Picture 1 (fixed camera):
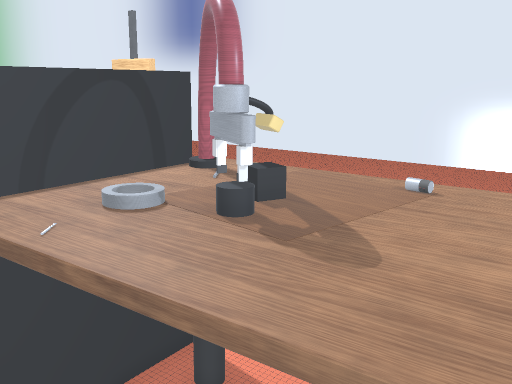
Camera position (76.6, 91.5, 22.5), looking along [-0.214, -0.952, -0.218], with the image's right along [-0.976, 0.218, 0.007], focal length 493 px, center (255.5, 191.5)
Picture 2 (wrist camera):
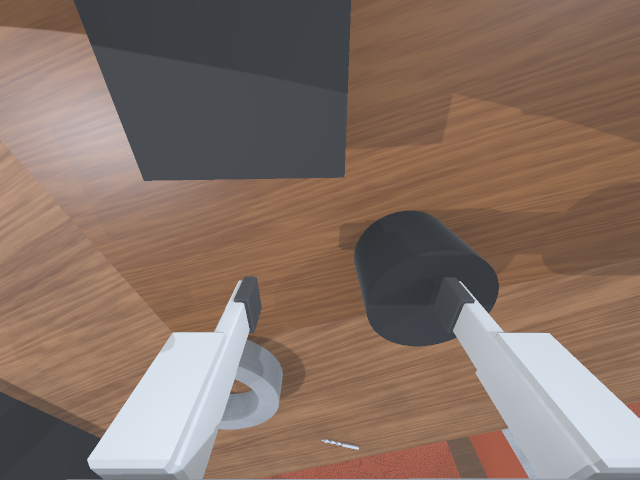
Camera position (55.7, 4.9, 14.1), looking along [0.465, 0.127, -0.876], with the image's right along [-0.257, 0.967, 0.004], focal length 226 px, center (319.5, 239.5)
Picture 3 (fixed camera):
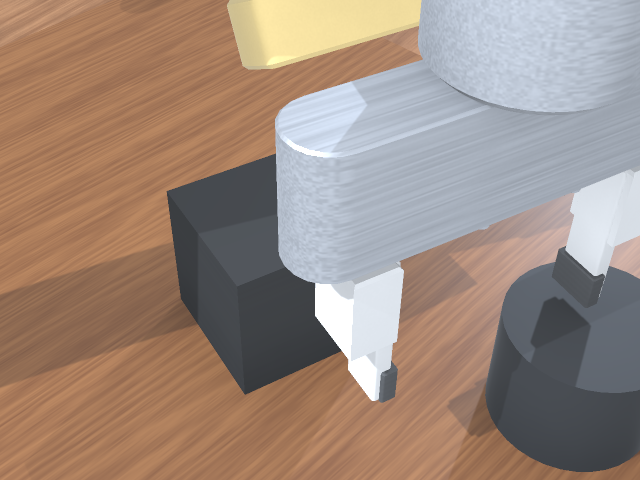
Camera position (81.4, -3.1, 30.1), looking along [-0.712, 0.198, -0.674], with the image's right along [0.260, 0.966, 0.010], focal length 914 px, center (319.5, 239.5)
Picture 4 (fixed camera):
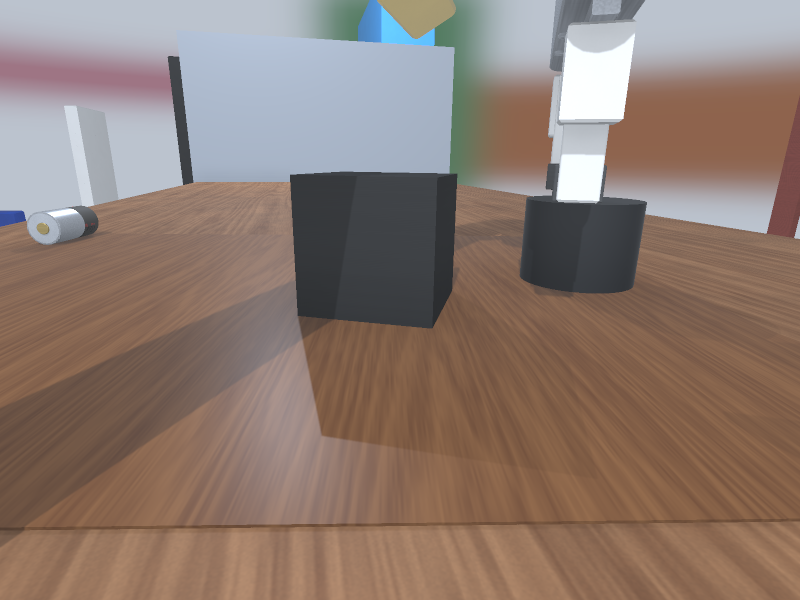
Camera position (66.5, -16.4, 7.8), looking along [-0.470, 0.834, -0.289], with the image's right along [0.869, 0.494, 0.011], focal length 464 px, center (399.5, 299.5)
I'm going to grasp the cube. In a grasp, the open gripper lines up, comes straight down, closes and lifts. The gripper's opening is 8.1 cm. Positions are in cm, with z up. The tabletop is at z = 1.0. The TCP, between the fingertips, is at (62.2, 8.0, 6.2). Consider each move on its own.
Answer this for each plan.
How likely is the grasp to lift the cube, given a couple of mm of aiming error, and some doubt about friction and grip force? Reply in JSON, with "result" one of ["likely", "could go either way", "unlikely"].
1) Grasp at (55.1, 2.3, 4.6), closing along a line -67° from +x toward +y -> {"result": "likely"}
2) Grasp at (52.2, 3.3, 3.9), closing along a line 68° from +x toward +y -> {"result": "unlikely"}
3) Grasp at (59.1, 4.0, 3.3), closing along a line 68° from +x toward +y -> {"result": "unlikely"}
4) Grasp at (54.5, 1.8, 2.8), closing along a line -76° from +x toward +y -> {"result": "likely"}
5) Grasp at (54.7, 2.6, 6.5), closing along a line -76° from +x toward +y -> {"result": "likely"}
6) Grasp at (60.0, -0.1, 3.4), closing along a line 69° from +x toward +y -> {"result": "unlikely"}
